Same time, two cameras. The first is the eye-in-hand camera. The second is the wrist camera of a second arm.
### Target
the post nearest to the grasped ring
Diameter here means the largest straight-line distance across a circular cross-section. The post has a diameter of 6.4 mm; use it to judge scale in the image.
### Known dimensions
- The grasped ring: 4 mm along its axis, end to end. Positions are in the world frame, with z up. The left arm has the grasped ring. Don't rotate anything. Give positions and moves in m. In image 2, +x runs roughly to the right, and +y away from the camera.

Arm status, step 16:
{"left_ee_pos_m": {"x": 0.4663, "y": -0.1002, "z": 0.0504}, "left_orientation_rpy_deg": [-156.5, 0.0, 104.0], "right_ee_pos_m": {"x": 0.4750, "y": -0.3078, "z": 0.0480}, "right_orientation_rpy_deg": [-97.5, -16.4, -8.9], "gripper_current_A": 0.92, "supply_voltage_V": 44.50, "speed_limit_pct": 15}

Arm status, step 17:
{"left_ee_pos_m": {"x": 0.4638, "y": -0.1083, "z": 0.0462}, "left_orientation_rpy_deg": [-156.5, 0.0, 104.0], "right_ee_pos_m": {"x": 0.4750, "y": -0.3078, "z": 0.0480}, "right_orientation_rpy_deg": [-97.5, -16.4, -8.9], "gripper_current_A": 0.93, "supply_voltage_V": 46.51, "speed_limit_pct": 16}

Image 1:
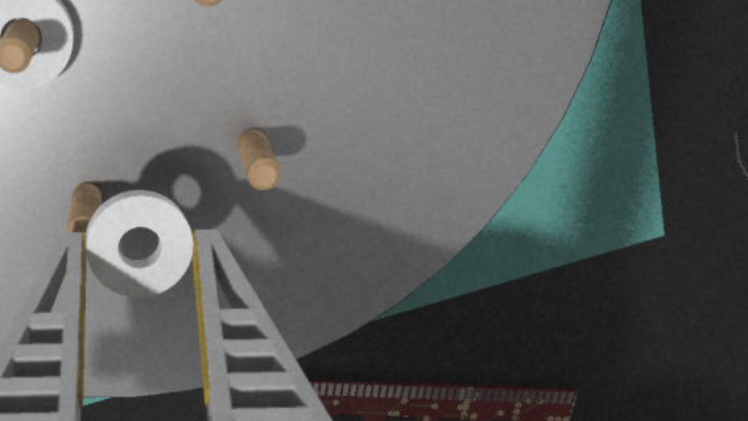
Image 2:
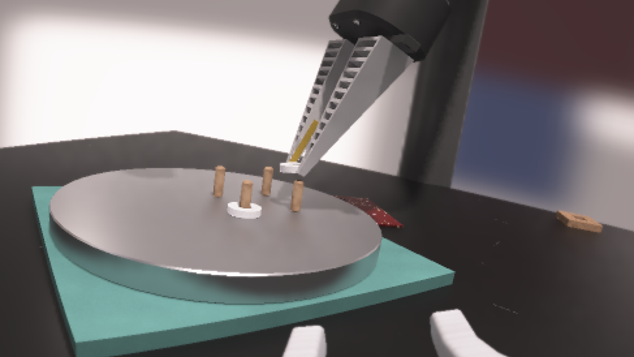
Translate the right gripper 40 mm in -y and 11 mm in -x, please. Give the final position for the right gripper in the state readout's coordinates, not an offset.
{"x": 0.4640, "y": -0.3478, "z": 0.0480}
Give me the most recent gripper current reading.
0.93 A
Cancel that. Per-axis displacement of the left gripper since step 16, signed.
{"x": -0.0025, "y": -0.0081, "z": -0.0042}
